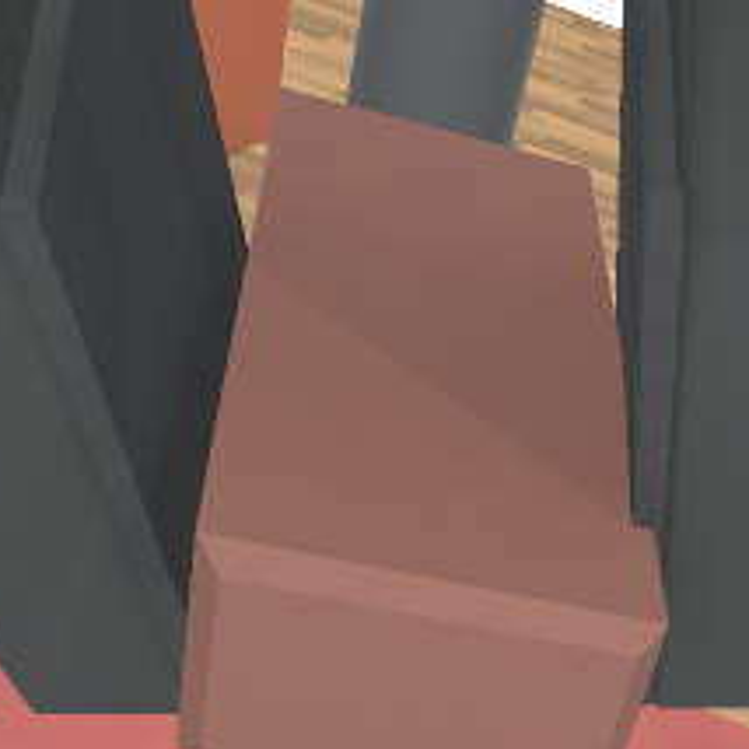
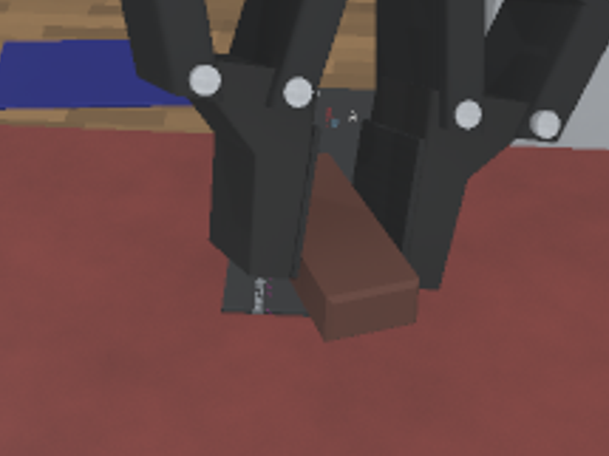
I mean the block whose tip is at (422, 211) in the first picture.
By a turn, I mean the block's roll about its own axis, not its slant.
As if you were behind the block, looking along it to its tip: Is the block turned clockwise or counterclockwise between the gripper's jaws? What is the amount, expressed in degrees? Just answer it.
clockwise, 15°
